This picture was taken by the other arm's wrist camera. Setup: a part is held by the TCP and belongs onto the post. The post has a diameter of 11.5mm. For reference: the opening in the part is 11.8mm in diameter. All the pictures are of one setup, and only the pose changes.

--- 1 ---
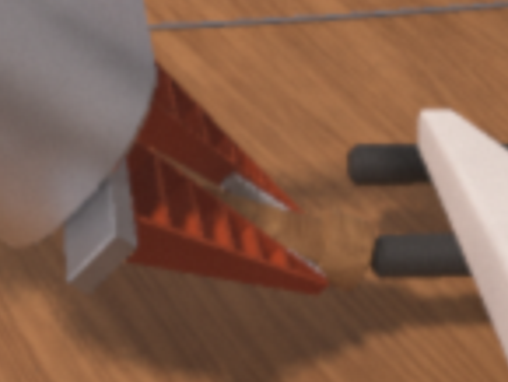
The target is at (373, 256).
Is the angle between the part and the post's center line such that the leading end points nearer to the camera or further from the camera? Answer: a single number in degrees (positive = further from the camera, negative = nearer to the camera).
8

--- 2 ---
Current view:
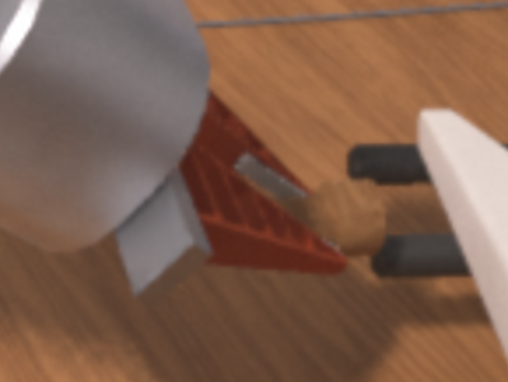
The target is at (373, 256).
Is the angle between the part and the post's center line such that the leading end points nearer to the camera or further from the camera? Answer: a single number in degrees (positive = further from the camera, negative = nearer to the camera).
13

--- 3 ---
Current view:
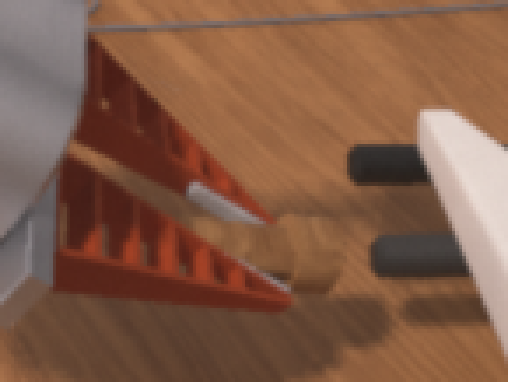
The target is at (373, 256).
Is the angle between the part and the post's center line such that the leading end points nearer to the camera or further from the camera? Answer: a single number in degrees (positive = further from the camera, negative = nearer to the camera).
19
